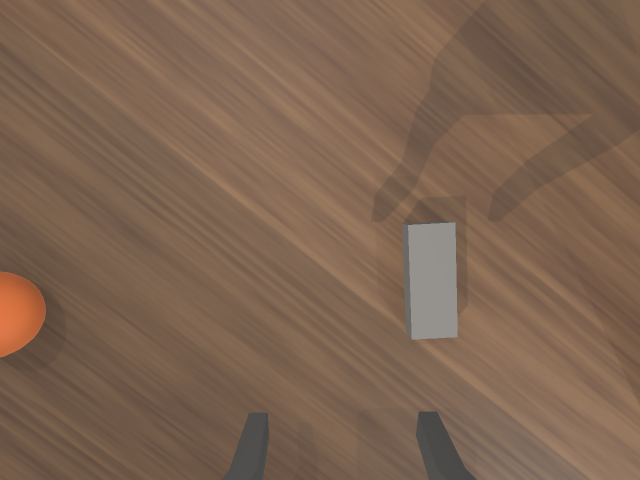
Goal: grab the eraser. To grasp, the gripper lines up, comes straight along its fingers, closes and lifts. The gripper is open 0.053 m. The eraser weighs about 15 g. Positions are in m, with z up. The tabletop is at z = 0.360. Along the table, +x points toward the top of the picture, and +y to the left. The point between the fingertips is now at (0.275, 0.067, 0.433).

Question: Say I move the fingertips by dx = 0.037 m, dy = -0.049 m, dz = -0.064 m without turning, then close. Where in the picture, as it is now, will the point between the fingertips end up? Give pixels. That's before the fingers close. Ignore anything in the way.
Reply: (429, 283)

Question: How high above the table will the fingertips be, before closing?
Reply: 0.009 m

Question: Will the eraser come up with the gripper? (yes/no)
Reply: yes
